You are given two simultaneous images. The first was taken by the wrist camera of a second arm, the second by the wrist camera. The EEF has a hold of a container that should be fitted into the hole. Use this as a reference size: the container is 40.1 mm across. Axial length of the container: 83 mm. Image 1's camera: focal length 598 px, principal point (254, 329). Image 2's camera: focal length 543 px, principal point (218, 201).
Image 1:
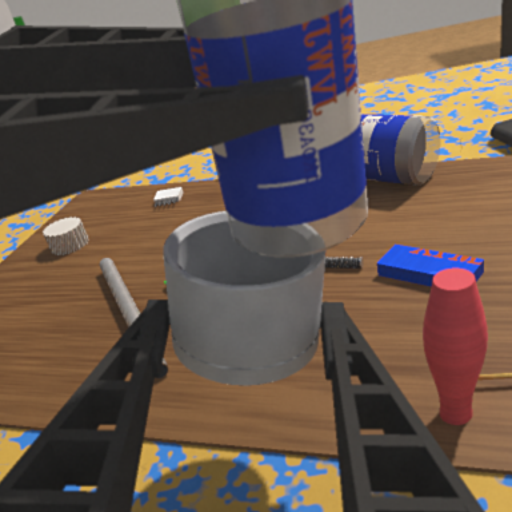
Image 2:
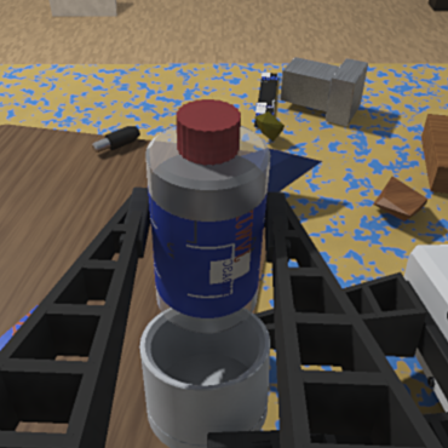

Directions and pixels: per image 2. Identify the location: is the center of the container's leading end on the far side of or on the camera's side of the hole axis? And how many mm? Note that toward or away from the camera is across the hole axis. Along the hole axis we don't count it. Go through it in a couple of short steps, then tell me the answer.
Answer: Image 2: leading end at (207, 296), hole at (205, 339)
Image 1: leading end at (299, 224), hole at (244, 244)
Let g be the gap along the axis, d the offset away from image 2's camera, and s the offset to the right in image 2
s ≈ 1.3 mm
In image 2 it looks 16.9 mm out along the axis: 0.74 g + 0.67 d = 16.9
In image 1 it looks 16.1 mm across the axis (right is positive): 1.0 d - 0.07 s = 16.1
Solving: g = 8.2 mm, d = 16.2 mm
=> Far side, 16.2 mm
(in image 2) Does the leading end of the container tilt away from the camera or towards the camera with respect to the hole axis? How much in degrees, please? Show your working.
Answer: If it were straight, the container would be seen about 52° from end-on
It's seen about 42° from end-on
Its tail end leans 52 - 42 = 10° towards the camera, so its leading end points away from the camera
=> Away, 10°
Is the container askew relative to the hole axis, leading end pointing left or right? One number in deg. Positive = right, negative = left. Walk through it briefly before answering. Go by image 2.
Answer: Leading end at (207, 296)
50 mm back along its center line: (207, 198)
If it were straight, that would be at (203, 184)
The difference has a component of 3.9 px right
At about 2.85 px/mm, that's 3.9 / 2.85 = 1.4 mm
Its tail end leans asin(1.4 / 50) = 2° that way, so its leading end points left
=> -2
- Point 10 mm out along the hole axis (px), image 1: (244, 214)
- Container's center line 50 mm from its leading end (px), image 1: (271, 42)
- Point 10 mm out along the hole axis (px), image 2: (204, 319)
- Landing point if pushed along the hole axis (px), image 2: (207, 311)
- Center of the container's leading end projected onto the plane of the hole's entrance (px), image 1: (297, 248)
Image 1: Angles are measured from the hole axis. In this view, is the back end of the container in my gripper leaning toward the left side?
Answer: Yes
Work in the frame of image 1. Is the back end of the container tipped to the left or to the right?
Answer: left
